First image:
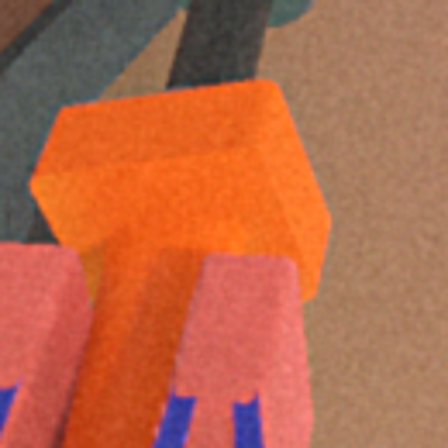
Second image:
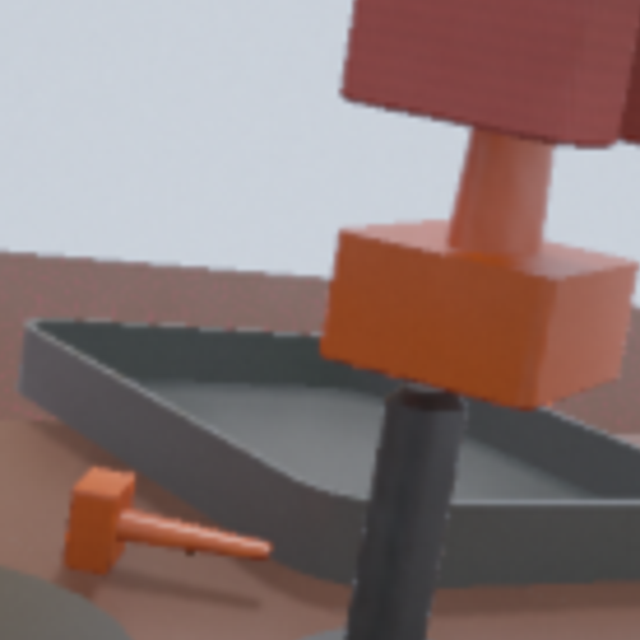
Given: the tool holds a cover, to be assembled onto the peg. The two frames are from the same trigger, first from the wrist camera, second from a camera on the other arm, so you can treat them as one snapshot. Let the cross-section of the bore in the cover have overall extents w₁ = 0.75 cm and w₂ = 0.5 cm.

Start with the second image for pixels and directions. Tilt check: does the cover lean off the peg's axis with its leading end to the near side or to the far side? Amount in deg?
2° to the far side
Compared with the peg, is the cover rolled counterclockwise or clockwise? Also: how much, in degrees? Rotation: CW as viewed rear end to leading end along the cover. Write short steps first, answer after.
Across its leading end, its midline runs from [372, 342] to [578, 395]
Matched to the peg, that would run from [386, 340] to [566, 398]
So it's rolled about 13° counterclockwise
=> 13° counterclockwise
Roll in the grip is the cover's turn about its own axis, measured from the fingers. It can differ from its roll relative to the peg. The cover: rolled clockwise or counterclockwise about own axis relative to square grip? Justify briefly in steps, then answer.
Across its leading end, its midline runs from [372, 342] to [578, 395]
Square in the fingers, that would run from [386, 340] to [566, 398]
So it's rolled about 13° counterclockwise
=> counterclockwise
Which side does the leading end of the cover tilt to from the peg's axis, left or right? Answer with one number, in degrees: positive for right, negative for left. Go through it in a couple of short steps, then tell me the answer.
Leading end at [472, 368]
10 mm back along its center line: [496, 231]
If it were straight, that would be at [498, 231]
The difference has a component of 1.4 px left
At about 14.07 px/mm, that's 1.4 / 14.07 = 0.1 mm
Its rear end leans asin(0.1 / 10) = 1° that way, so its leading end points right
=> 1
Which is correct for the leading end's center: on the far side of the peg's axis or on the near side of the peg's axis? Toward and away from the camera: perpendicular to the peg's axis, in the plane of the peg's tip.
near side
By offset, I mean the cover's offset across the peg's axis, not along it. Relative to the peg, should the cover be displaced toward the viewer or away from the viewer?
Away from the viewer
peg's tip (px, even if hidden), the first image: [201, 116]
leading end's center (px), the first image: [198, 168]
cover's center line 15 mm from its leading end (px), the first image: [160, 292]
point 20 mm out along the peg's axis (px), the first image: [158, 281]
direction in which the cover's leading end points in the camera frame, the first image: [0.04, -0.69, 0.72]
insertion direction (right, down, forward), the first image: [0.01, -0.69, 0.73]
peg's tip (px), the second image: [430, 387]
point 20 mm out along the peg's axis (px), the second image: [479, 117]
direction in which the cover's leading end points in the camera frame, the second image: [-0.15, 0.97, 0.20]
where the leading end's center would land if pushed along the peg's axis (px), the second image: [466, 400]
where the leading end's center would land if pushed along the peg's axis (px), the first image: [202, 150]
